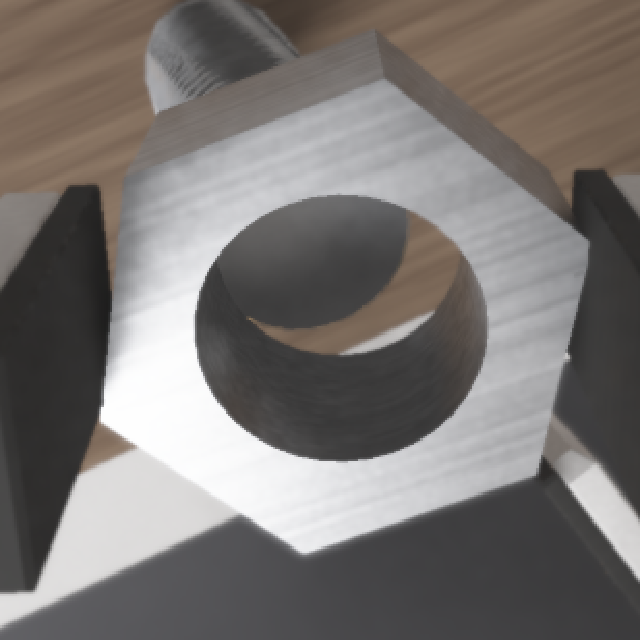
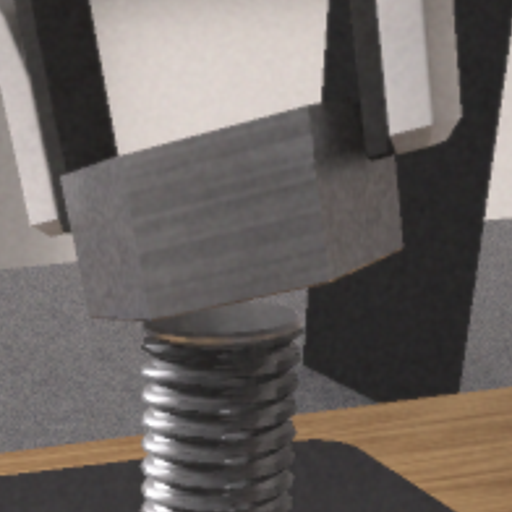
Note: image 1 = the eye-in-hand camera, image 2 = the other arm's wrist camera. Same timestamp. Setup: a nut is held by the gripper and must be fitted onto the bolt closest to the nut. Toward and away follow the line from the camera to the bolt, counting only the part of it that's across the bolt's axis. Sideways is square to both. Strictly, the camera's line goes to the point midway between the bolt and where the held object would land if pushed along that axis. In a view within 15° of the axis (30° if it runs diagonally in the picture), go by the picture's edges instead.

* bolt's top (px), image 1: (306, 233)
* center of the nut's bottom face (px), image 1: (338, 244)
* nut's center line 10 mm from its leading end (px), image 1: (340, 293)
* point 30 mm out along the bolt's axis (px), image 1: (396, 401)
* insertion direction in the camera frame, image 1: [-0.23, -0.33, 0.92]
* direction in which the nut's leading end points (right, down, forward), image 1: [-0.03, -0.34, 0.94]
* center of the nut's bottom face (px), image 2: (239, 286)
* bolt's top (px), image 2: (221, 315)
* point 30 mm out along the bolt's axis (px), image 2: (230, 36)
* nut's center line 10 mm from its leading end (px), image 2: (225, 198)
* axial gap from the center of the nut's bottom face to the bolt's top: 3.6 mm
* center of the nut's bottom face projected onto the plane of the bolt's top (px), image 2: (238, 316)
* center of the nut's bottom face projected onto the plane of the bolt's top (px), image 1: (329, 229)
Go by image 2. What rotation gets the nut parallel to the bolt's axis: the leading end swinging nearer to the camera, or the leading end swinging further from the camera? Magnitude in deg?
4.3° further
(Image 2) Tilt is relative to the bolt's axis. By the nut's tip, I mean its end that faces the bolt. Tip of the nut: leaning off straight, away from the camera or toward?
Toward
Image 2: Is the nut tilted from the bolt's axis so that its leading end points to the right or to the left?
right
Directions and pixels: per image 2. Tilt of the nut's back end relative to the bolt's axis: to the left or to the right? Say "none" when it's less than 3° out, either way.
left
